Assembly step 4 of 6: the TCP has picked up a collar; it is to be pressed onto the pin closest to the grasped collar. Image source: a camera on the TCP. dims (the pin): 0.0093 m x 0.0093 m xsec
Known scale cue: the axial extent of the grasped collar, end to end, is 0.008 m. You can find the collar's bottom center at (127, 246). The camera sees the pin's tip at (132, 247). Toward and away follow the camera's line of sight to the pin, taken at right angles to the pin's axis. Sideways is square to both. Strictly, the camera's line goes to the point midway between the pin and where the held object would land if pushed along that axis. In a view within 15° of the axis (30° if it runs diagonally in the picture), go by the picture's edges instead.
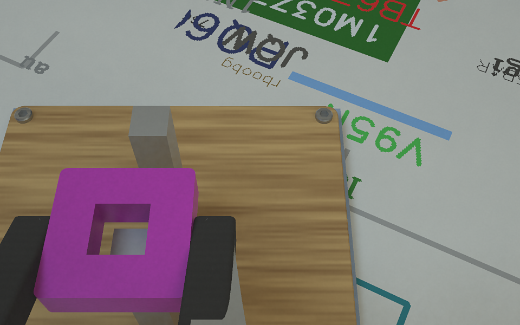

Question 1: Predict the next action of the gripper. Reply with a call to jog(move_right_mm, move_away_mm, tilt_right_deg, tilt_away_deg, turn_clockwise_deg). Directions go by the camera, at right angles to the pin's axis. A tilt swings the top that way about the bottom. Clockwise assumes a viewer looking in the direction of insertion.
jog(0.9, 0.1, 0, 0, 0)
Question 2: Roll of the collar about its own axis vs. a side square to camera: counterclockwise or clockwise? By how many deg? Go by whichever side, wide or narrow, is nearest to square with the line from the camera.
28° clockwise
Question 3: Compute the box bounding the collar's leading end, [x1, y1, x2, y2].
[45, 187, 199, 312]
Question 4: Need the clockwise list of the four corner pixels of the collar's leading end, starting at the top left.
(71, 187), (199, 187), (190, 312), (45, 312)
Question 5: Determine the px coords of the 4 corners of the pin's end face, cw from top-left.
(114, 228), (156, 228), (151, 268), (107, 268)
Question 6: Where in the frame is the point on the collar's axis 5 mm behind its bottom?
(122, 236)
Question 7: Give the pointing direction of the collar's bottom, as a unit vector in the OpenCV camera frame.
[0.00, 0.55, 0.83]
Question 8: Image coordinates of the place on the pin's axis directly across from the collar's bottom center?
(131, 244)
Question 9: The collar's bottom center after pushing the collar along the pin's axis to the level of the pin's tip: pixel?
(128, 249)
